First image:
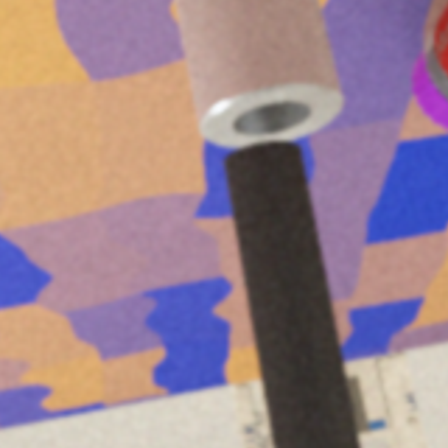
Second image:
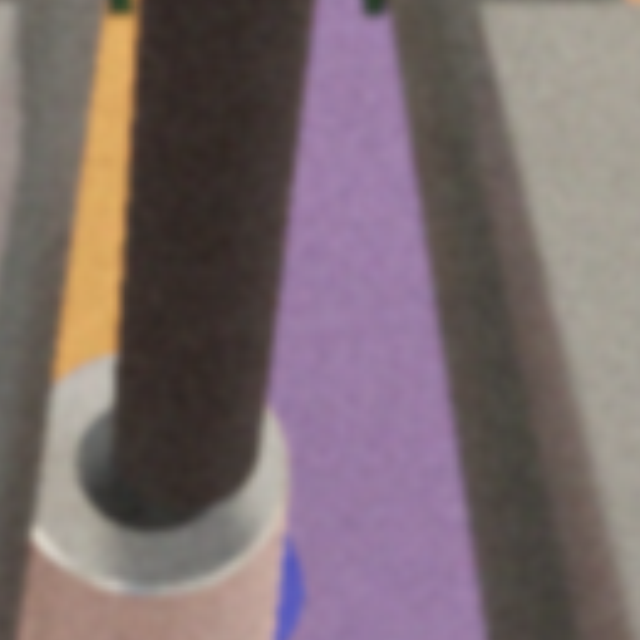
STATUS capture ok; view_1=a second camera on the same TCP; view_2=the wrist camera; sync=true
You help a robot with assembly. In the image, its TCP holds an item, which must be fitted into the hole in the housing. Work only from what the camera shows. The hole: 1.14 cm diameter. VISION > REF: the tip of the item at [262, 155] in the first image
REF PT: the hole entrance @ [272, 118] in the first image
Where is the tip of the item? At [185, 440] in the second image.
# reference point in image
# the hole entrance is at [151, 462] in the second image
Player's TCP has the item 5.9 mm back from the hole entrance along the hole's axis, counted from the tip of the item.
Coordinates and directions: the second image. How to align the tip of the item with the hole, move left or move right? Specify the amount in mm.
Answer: Left, 2.4 mm
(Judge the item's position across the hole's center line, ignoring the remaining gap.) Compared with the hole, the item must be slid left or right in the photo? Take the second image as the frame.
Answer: Left
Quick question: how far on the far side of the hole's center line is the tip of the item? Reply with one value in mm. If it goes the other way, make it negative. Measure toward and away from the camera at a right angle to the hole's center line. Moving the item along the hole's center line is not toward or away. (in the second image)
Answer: -2.1
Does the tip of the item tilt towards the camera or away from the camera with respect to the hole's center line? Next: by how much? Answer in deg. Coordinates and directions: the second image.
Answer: 0°
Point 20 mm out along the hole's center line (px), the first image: [301, 254]
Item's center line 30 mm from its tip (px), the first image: [302, 371]
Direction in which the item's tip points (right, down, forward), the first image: [-0.17, -0.92, 0.36]
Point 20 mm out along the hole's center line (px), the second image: [158, 288]
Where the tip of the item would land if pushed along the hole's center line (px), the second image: [183, 489]
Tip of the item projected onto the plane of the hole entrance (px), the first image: [254, 116]
